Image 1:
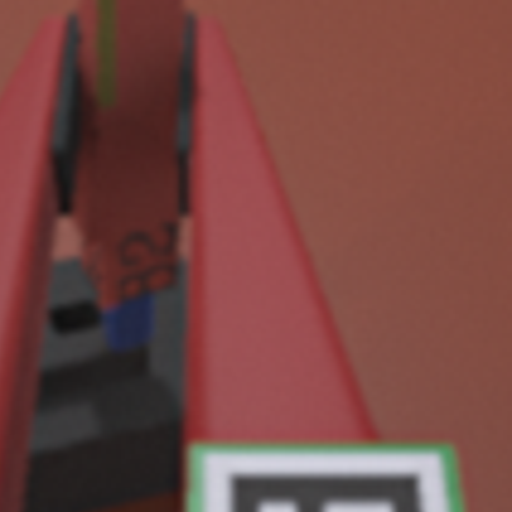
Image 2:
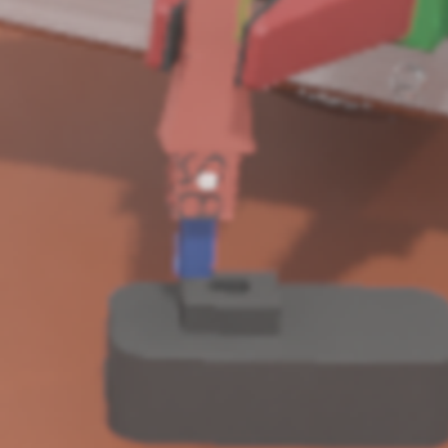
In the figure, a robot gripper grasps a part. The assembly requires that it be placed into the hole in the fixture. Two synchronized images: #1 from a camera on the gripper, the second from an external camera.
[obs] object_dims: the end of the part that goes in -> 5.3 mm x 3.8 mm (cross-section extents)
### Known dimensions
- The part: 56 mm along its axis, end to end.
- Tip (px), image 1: [128, 333]
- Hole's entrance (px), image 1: [75, 317]
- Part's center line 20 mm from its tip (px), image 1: [130, 205]
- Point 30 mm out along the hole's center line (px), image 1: [76, 111]
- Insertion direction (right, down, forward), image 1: [-0.08, 0.78, 0.62]
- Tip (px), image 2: [193, 272]
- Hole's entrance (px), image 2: [229, 286]
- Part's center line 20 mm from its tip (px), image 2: [205, 142]
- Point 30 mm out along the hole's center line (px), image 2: [244, 88]
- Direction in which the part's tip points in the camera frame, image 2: [-0.02, 0.87, 0.49]
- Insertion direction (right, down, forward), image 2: [0.00, 0.87, 0.50]
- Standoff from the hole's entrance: 0.2 mm
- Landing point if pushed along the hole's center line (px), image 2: [193, 274]
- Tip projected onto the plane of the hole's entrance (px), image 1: [128, 335]
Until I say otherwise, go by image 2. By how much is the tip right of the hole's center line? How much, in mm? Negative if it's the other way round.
-5.3
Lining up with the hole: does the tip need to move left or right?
Right
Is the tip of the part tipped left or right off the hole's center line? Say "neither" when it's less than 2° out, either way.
neither
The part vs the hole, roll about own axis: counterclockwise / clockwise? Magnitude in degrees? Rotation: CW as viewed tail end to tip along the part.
Can't tell exactly from this view: somewhere between 3° clockwise and 29° counterclockwise. I'd look again from closer, or from another side.
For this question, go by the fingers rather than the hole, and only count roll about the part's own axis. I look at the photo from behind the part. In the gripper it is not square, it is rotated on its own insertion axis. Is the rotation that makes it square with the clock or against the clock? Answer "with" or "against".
with
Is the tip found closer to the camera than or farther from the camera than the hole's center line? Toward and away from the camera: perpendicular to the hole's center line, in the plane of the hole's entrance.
Farther
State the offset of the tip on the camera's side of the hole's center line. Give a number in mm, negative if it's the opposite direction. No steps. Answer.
-3.6
